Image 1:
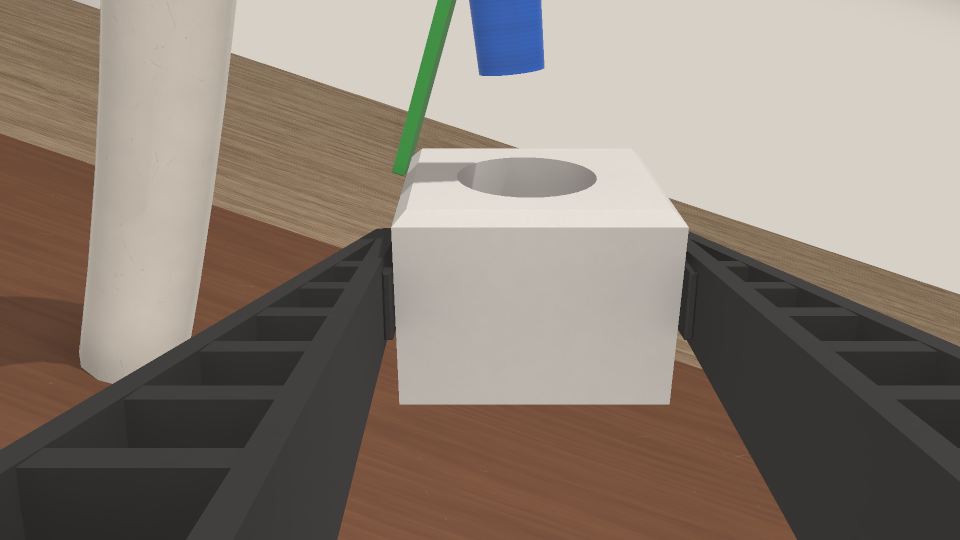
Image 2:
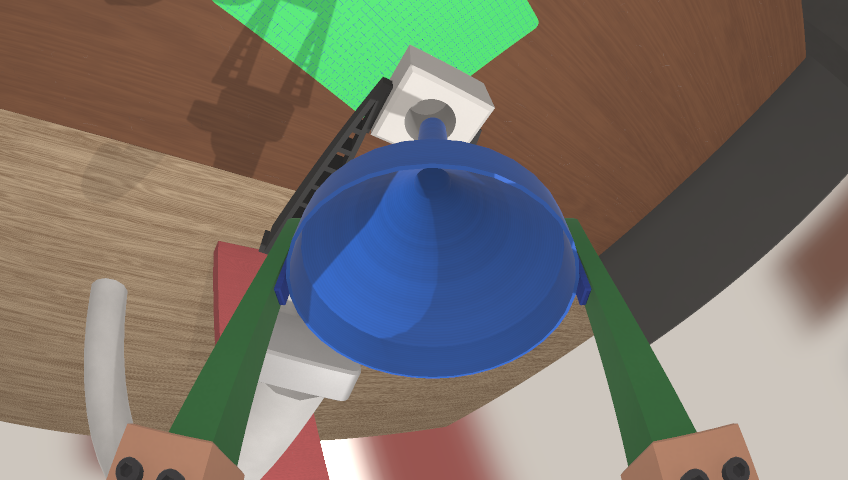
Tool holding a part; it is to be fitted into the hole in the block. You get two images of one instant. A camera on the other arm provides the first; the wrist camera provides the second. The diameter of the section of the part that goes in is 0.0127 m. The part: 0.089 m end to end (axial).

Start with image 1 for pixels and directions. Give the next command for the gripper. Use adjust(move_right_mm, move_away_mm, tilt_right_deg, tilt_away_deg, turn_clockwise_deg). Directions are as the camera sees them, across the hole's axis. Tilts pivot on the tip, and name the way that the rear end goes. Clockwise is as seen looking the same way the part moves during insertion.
adjust(2.6, -4.0, 6, -3, 0)
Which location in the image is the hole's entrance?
[526, 175]
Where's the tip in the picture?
[511, 71]
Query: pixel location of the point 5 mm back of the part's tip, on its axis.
[508, 37]
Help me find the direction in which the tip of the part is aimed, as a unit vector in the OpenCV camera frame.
[0.11, 0.93, 0.34]
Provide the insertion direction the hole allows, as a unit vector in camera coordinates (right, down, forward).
[0.00, 0.92, 0.40]
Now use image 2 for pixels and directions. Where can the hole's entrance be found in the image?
[430, 122]
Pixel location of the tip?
[432, 129]
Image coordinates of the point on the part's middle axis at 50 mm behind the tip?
[432, 197]
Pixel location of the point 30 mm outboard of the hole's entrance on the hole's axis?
[435, 159]
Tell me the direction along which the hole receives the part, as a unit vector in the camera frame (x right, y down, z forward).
[-0.07, -0.70, 0.71]
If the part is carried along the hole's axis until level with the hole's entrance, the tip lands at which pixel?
[430, 112]
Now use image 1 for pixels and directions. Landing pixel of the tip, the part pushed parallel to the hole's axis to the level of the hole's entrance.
[510, 168]
